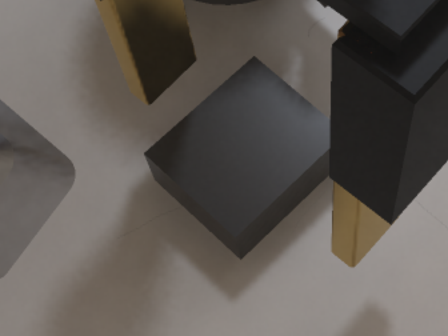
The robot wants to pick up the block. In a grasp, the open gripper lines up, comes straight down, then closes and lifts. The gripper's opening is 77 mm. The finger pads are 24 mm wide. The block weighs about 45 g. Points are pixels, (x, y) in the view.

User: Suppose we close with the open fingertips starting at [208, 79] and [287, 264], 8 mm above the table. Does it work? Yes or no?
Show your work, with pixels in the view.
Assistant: Way in: clear.
The fingers overlap it by 14 mm from their tips.
Width at the pads: 55 mm
Once gripped, the pads press on it about 5° from head-on.
Weight: about 45 g
Center of mass: [247, 157], 2 mm horizontally from the middle of where it's gripped
The pads can hold that.
Answer: Yes
